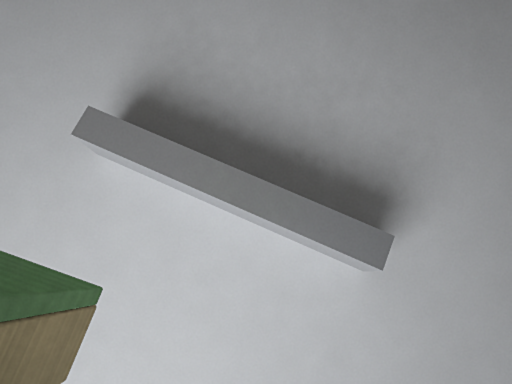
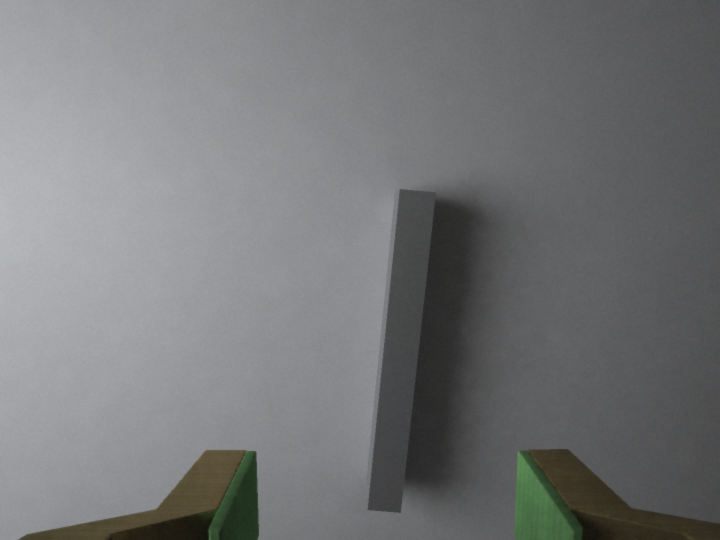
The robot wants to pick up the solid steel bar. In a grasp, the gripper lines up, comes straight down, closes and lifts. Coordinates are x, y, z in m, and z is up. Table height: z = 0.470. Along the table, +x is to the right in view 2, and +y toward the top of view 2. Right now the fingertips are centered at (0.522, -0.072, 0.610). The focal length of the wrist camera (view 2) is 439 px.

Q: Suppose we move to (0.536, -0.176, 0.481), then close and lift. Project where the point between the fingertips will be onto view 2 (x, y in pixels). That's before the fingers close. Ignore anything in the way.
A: (396, 523)

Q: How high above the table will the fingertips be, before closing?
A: 0.011 m

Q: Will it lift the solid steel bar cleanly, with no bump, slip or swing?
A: No.
